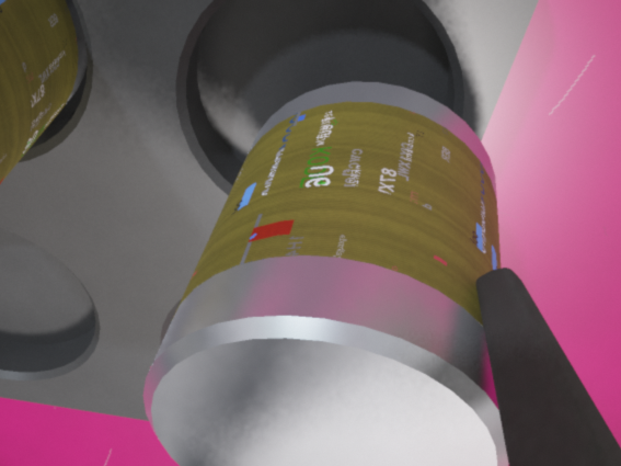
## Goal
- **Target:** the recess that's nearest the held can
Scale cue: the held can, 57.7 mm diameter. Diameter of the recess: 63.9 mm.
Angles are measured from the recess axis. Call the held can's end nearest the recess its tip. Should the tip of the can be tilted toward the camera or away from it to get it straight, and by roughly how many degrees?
Away from the camera, 3.9°
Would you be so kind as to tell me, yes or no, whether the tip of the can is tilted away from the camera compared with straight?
No
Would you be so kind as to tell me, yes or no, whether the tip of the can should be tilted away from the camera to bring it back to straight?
Yes
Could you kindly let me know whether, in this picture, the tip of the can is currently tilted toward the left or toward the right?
The tip is tilted toward the right.
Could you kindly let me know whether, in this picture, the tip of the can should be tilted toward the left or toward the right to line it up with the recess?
The tip should be tilted toward the left.
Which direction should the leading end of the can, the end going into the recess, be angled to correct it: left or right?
left
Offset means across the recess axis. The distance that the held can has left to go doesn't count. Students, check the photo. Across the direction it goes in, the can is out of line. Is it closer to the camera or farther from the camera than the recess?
Farther
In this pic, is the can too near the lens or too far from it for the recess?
Too far
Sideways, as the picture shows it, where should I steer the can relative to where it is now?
Further left
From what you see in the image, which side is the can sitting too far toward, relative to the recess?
The right
